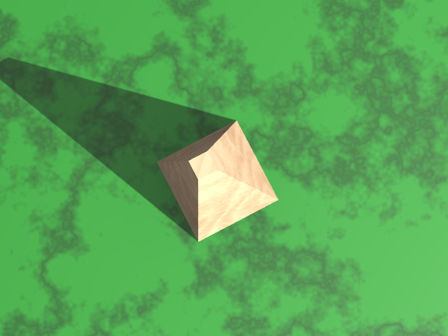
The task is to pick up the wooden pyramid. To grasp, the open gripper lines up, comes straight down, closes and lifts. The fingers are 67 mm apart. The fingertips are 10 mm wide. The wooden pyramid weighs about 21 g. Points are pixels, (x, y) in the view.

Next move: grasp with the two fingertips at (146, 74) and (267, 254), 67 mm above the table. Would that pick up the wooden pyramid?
No.
